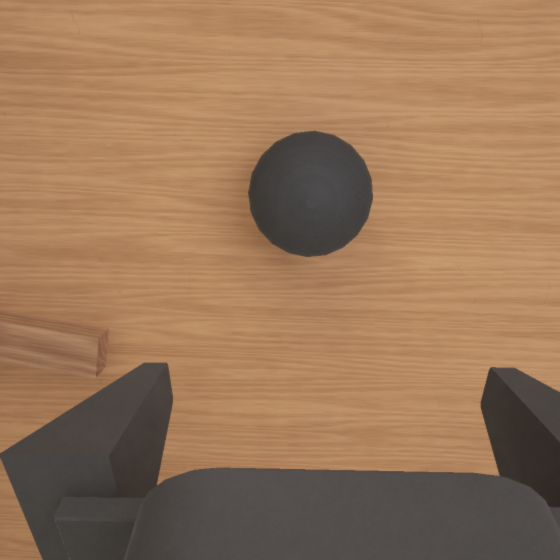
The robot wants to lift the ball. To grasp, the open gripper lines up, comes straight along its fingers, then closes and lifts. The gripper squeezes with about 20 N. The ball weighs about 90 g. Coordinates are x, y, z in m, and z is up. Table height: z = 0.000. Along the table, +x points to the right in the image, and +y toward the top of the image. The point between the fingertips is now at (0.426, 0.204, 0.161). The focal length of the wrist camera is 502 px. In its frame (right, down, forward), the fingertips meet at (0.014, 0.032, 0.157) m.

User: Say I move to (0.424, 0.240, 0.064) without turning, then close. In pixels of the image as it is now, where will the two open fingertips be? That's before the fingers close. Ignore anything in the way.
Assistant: (210, 221) and (414, 222)

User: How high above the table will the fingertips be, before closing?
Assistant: 0.064 m

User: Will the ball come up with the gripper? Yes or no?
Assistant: No
